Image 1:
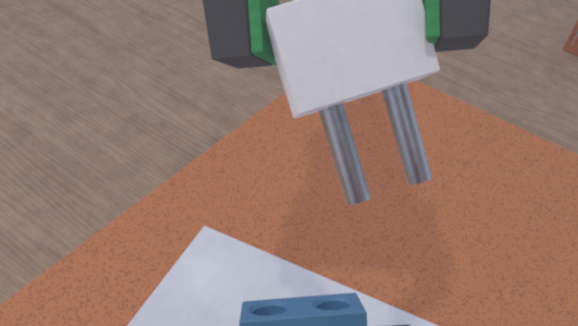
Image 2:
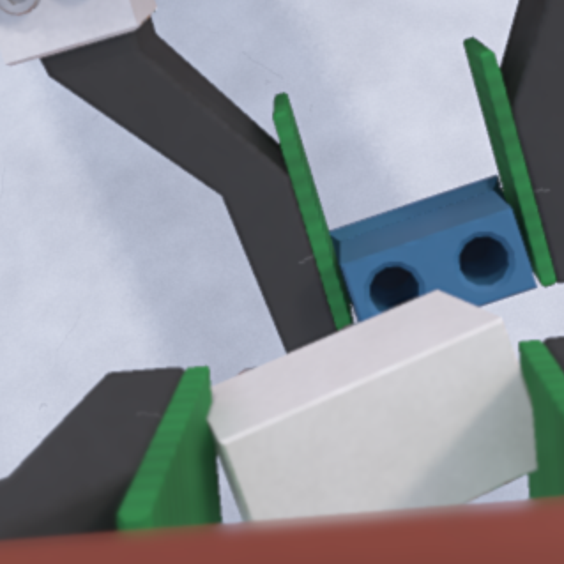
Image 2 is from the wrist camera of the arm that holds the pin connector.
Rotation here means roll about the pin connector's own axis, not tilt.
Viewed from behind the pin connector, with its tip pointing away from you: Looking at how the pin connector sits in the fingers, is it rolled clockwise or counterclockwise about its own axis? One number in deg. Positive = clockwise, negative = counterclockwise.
-15.9
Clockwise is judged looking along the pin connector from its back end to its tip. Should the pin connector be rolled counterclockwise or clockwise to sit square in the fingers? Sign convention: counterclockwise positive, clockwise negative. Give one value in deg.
-15.9
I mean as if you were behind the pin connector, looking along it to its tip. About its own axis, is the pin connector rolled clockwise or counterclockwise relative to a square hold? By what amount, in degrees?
counterclockwise, 15.9°
